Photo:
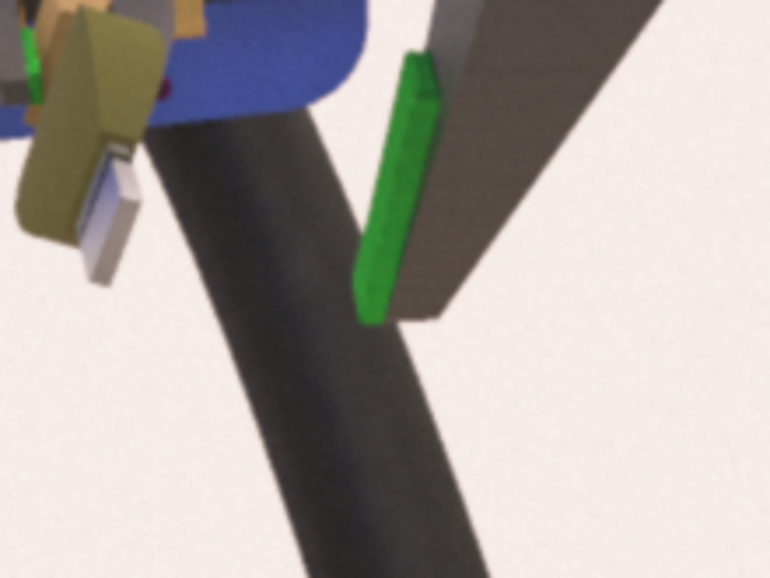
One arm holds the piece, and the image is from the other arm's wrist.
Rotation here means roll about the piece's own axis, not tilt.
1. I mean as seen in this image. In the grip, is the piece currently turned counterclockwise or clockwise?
Clockwise
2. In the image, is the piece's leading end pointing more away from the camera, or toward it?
Toward
